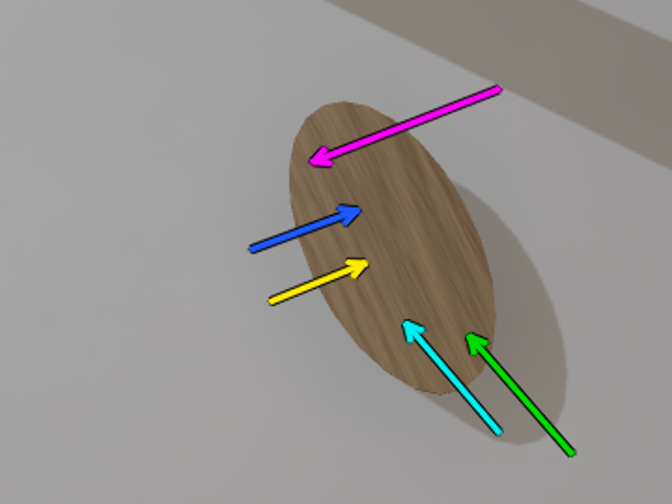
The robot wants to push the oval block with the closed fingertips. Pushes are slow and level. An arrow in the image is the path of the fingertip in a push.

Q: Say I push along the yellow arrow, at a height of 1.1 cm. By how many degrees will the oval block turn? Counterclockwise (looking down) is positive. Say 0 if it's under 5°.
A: 0
